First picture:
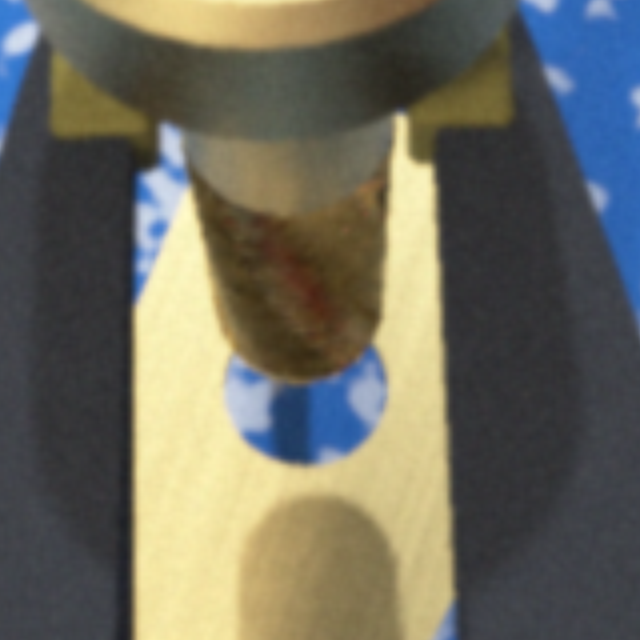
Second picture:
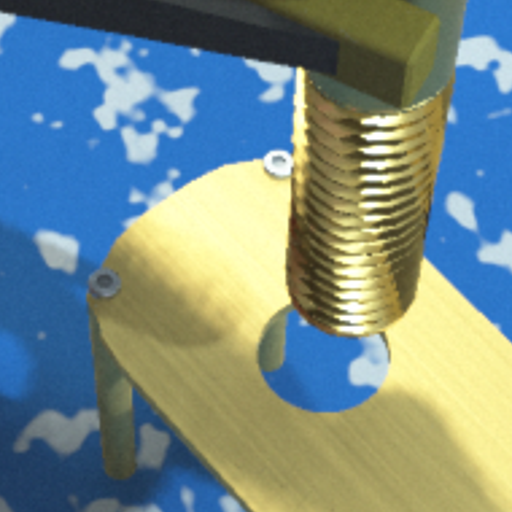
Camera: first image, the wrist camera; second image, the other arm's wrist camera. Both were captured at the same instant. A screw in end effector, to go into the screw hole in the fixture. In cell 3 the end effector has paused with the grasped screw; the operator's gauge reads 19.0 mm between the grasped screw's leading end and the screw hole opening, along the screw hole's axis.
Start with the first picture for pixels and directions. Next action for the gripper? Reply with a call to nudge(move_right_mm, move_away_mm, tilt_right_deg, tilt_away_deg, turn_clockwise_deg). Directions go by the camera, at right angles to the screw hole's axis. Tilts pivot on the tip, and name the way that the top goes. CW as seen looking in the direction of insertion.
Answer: nudge(0.0, -2.4, 0, 0, 0)
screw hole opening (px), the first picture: (305, 385)
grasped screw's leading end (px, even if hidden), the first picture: (299, 305)
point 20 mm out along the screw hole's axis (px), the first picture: (301, 327)
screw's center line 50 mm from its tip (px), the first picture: (284, 81)
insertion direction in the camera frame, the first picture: [0.05, 0.40, 0.92]
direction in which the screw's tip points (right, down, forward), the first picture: [0.05, 0.40, 0.92]
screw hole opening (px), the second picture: (323, 353)
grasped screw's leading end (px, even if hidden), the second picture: (350, 283)
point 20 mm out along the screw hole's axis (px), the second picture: (332, 271)
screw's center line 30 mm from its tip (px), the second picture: (368, 136)
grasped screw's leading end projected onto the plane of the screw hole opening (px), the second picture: (341, 360)
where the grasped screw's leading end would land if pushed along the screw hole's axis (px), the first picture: (303, 362)
